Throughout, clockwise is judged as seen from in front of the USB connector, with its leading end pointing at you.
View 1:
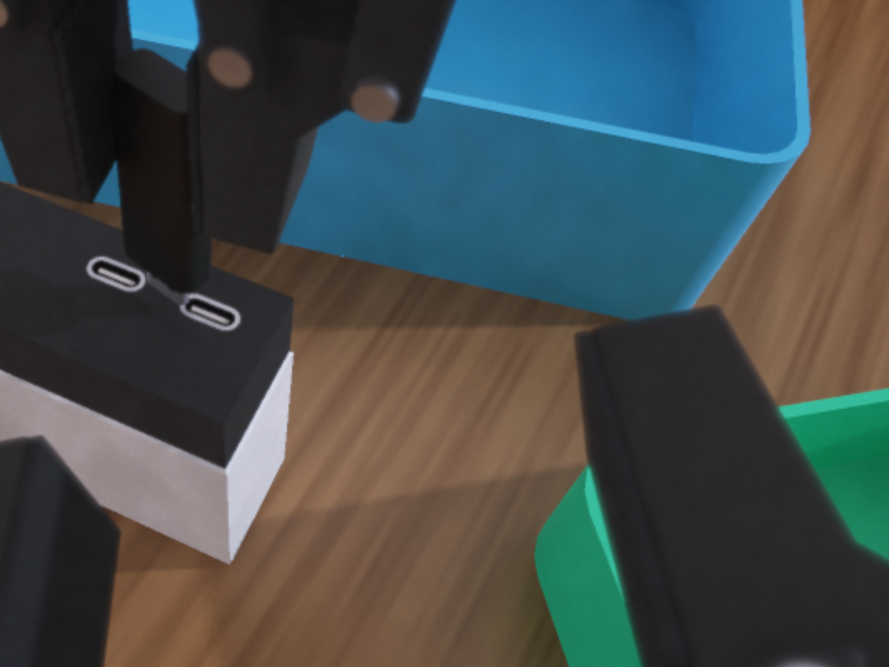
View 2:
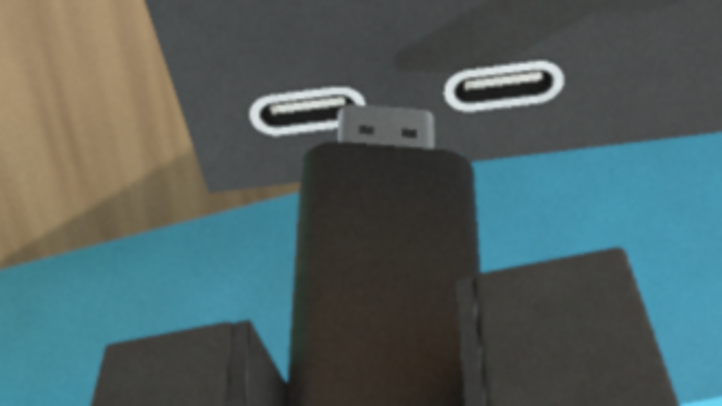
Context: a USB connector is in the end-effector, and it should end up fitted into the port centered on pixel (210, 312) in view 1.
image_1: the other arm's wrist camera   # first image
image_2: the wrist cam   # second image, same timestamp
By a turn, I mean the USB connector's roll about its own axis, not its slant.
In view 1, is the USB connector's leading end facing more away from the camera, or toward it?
Away

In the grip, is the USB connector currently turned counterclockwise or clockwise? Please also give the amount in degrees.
Counterclockwise, 21.5 degrees
